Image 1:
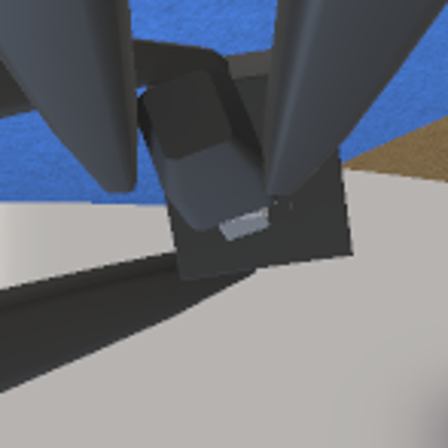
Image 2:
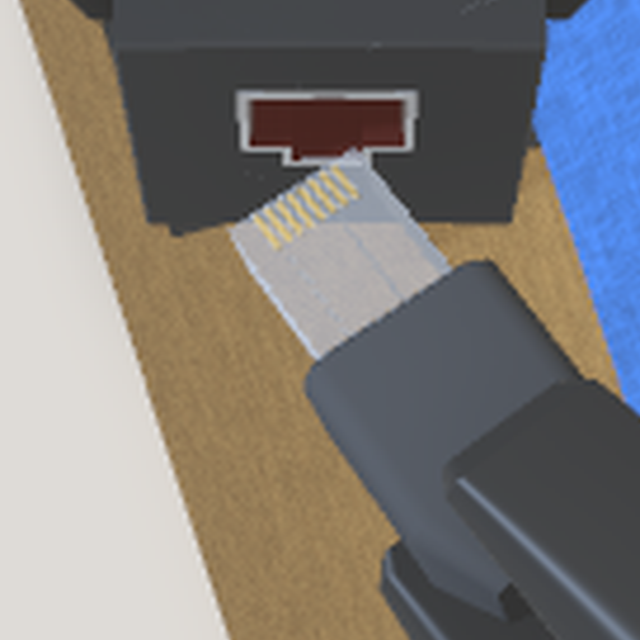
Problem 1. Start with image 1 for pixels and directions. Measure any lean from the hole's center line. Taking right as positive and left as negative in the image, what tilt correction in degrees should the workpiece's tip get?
-11°
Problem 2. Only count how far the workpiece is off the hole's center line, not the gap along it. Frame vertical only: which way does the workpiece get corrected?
Toward the top
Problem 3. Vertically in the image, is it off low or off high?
Low
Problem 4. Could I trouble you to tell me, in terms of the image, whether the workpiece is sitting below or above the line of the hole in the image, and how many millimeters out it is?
Below, 2.0 mm
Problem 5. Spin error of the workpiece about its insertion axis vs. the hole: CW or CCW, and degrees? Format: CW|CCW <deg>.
CCW 12
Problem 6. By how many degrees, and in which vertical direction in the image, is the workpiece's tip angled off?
30° down
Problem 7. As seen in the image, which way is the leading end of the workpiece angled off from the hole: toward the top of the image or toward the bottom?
bottom
